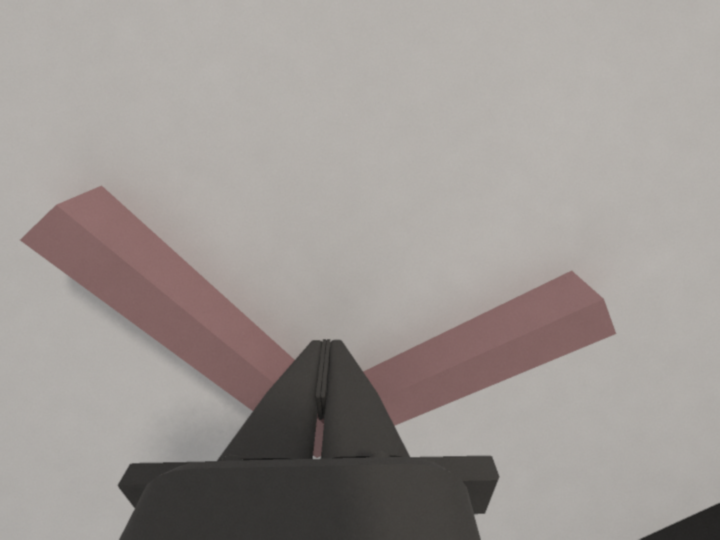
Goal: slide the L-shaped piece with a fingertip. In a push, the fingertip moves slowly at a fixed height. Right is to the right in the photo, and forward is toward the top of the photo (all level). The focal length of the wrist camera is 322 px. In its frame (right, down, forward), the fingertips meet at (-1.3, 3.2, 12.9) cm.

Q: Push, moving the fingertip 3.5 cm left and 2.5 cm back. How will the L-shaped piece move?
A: It slides along with almost no turn.
